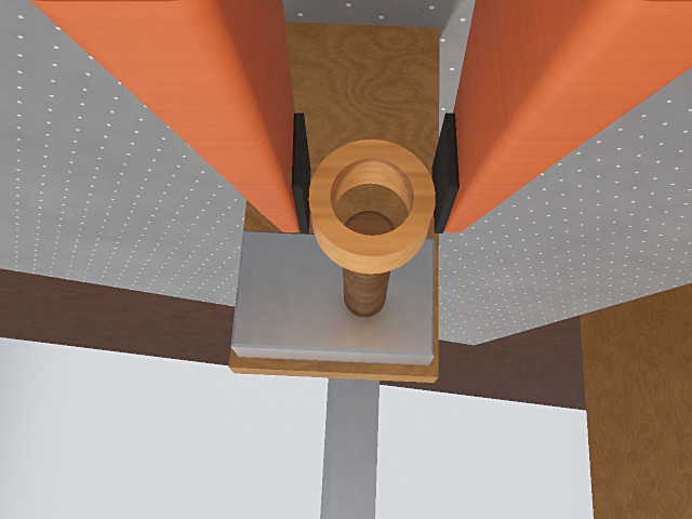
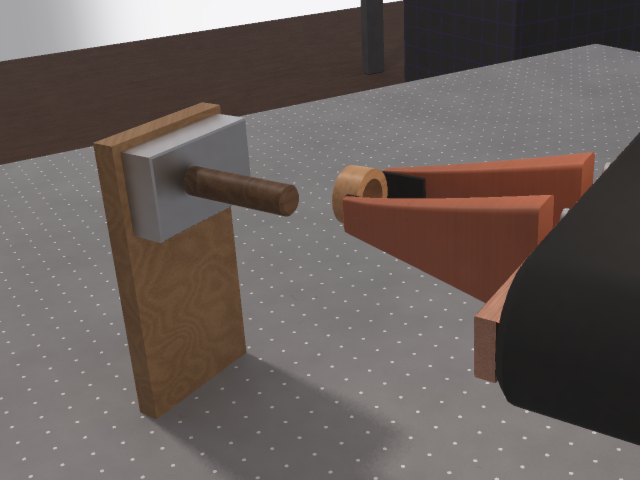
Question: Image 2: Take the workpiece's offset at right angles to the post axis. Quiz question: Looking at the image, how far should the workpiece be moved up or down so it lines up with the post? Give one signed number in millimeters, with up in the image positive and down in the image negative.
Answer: -6.1 mm
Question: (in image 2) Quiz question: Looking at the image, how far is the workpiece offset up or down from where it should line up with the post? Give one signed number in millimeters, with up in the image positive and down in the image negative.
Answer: +6.1 mm
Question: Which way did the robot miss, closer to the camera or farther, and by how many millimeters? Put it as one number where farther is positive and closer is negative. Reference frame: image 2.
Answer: -2.8 mm
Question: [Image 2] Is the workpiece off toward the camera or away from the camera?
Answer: toward the camera
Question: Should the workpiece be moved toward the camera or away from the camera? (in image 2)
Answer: away from the camera
